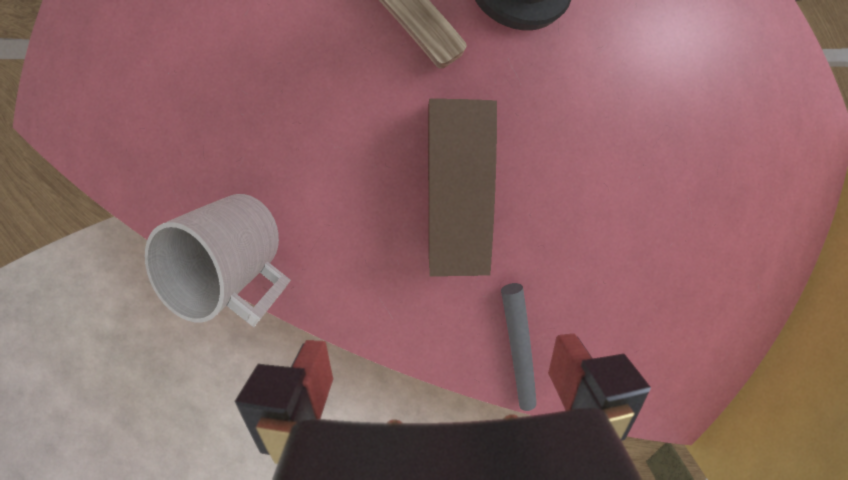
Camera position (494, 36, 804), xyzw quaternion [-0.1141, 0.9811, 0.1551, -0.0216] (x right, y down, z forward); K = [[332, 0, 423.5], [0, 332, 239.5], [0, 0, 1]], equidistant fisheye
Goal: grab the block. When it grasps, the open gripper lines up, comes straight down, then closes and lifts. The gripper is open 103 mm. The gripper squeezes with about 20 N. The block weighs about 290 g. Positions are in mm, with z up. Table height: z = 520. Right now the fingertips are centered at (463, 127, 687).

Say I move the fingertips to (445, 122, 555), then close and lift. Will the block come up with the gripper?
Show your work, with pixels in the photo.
Open fingertips: (392, 257) and (517, 255)
Their height above the table: 35 mm
Way in: clear.
The fingers overlap it by 17 mm from their tips.
Width at the pads: 47 mm
Once gripped, the pads press on it head-on.
Weight: about 290 g
Center of mass: (458, 185), 59 mm horizontally from the middle of where it's gripped
The pads can hold that.
Answer: Yes

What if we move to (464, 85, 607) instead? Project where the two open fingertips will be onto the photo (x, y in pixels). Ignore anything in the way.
(366, 226) and (529, 224)

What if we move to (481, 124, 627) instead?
(325, 288) and (494, 287)
